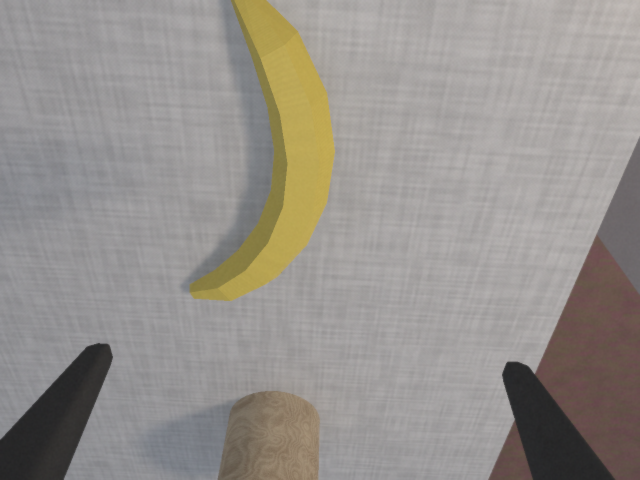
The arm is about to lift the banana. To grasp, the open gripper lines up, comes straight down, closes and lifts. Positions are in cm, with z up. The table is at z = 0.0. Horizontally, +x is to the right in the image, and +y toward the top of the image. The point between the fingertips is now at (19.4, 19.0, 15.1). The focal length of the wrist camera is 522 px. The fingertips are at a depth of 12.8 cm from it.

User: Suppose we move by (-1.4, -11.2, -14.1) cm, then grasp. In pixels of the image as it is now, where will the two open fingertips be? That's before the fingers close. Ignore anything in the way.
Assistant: (213, 300) and (376, 307)

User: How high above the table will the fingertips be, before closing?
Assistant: 1.0 cm

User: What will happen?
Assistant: A finger hits the banana on the way in.

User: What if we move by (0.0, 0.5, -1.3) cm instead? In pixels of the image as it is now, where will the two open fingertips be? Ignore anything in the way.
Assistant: (124, 300) and (494, 316)

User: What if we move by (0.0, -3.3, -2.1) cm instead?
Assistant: (158, 373) and (464, 387)

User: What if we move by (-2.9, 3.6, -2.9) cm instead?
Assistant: (1, 160) and (386, 178)

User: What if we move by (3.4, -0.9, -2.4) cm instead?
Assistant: (263, 311) and (593, 326)
